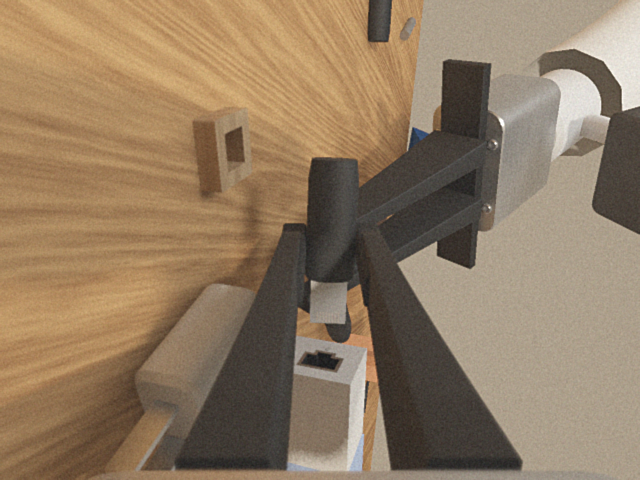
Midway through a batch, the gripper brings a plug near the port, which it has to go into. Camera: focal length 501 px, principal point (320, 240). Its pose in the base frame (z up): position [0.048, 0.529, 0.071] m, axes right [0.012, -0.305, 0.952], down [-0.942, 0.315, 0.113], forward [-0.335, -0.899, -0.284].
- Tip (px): (327, 319)
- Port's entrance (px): (320, 361)
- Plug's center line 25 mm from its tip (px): (330, 247)
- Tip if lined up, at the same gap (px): (321, 323)
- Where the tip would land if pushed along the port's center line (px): (326, 356)

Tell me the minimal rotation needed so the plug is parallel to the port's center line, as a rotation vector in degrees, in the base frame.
[0, 0, 4]

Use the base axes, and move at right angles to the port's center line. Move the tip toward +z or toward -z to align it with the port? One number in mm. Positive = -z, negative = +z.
1

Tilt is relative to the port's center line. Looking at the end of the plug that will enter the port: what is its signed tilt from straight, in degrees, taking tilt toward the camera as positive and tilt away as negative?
4°

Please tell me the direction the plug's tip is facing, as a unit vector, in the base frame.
[-1.00, 0.09, 0.00]

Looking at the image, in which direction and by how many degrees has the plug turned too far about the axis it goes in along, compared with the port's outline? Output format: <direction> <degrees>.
counterclockwise 18

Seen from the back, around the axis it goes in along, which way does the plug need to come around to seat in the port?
Clockwise

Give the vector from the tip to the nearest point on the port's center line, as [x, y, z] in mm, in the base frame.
[0.1, 3.6, -1.0]

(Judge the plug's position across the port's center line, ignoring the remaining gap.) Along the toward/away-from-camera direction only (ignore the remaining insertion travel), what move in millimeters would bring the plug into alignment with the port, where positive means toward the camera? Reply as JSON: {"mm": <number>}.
{"mm": 3}

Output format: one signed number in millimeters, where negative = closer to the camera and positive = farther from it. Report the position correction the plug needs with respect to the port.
-3

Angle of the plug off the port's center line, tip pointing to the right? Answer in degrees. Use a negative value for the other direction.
-1

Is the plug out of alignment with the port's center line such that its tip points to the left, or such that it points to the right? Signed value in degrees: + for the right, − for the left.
-1
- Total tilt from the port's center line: 4 degrees
